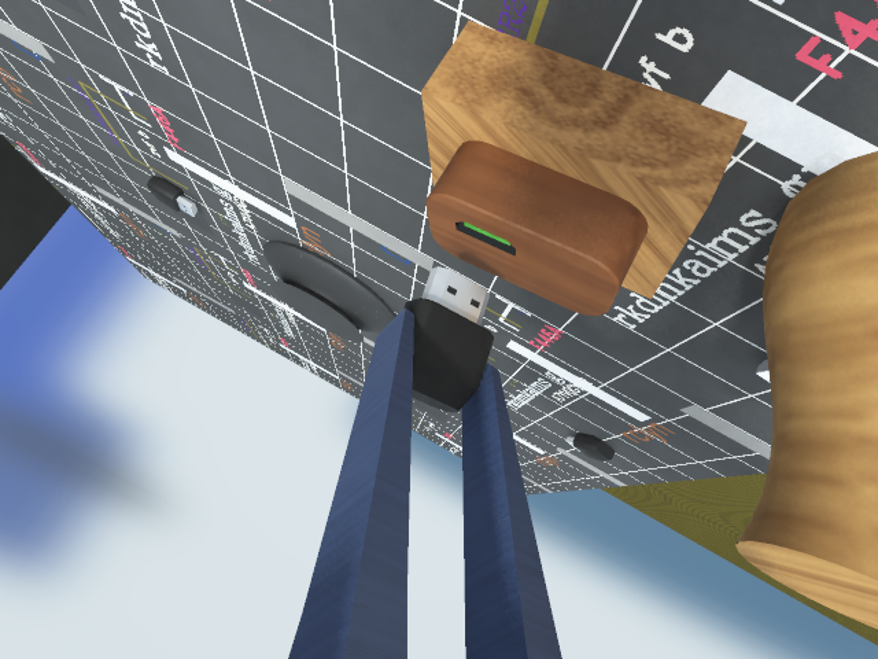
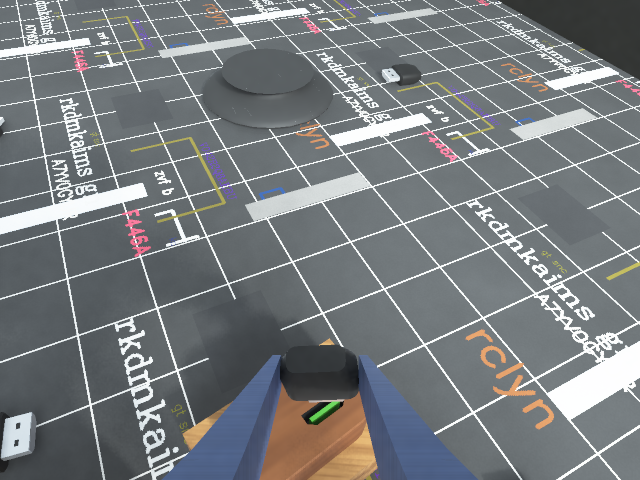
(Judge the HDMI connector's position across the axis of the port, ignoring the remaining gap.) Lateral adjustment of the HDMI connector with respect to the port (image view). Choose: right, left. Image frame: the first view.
Left
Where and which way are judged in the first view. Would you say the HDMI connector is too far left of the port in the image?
No
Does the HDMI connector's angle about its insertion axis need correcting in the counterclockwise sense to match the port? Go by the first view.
Yes.
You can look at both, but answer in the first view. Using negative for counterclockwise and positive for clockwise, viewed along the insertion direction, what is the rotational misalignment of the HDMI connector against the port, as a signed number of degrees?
+37°
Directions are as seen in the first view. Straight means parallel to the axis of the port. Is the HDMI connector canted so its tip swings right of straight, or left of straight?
Left
